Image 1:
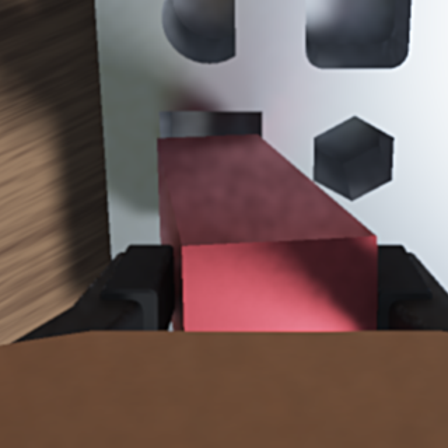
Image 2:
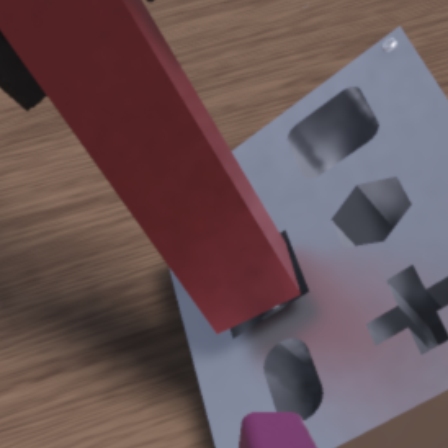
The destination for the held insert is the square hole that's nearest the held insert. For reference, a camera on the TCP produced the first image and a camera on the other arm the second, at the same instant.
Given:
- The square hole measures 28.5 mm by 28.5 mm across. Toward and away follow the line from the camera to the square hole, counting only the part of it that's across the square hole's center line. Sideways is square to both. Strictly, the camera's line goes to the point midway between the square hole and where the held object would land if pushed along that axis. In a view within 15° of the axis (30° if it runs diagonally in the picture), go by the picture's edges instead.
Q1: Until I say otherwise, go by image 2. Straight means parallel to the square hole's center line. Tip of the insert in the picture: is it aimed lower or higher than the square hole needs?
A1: lower
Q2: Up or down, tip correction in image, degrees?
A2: Up 12°
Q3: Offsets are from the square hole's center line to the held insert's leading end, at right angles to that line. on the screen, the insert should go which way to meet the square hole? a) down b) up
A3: b
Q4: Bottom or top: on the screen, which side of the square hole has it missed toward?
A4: bottom
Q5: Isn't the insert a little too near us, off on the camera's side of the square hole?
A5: Yes
